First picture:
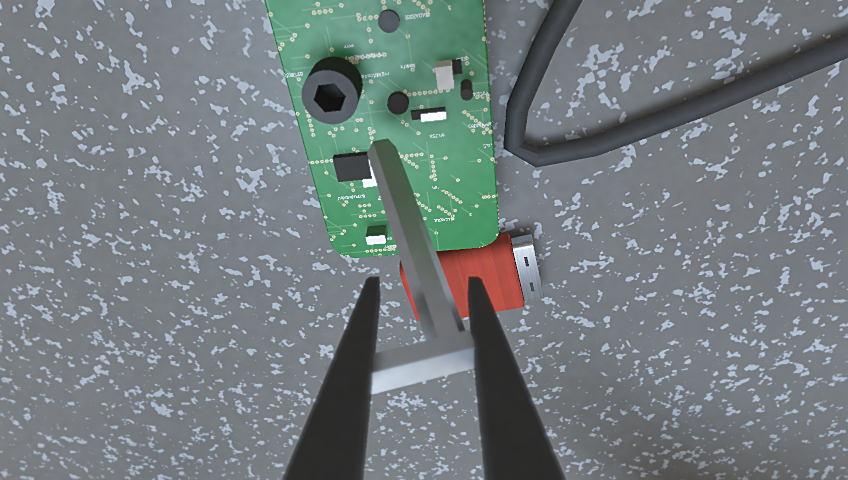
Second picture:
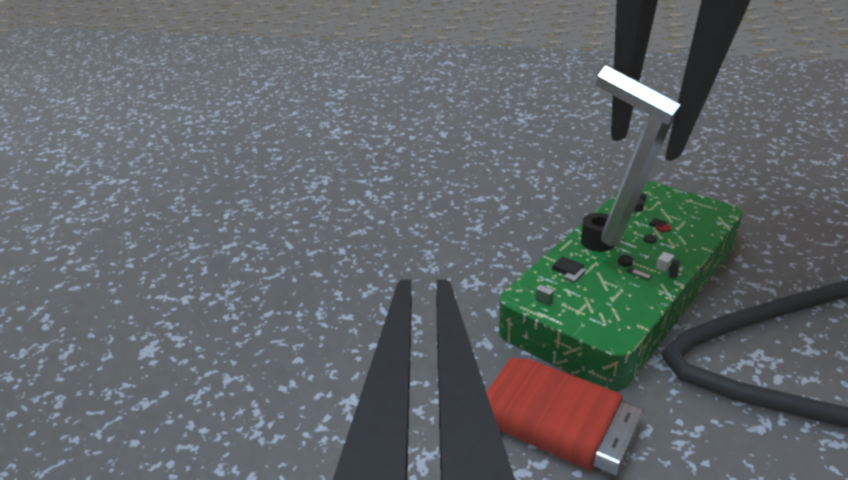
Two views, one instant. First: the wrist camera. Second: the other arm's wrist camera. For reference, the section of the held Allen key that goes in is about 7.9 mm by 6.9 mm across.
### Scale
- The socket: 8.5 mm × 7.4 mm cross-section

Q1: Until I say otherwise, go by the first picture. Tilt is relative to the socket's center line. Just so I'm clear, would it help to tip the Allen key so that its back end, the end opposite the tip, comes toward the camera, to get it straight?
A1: Yes

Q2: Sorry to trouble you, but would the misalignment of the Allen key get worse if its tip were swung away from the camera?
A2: No

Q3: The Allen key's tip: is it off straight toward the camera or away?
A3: Toward, by 3°.

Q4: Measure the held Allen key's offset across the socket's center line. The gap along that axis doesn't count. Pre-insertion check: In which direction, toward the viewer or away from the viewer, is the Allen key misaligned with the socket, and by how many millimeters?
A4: Away from the viewer, 7.7 mm

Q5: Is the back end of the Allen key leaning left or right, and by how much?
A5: Right, 19°

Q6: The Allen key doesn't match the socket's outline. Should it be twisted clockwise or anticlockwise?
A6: anticlockwise

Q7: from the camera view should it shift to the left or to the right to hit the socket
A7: to the left
